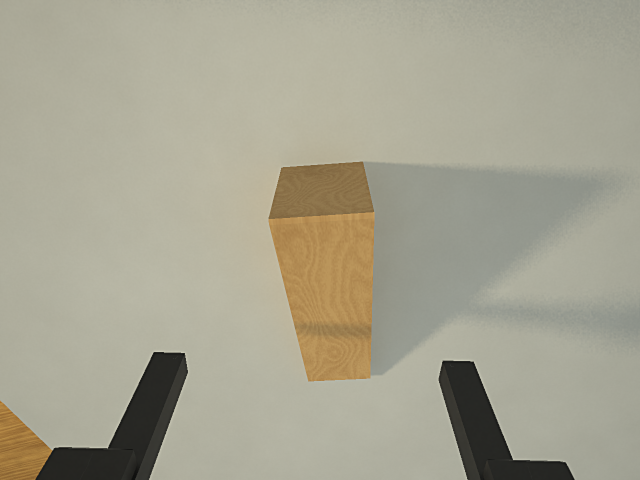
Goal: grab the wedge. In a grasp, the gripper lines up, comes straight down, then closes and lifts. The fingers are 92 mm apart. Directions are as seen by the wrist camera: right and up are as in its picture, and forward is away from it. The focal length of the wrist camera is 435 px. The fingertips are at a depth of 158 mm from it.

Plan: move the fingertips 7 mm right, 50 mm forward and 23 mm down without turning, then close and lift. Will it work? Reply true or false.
false
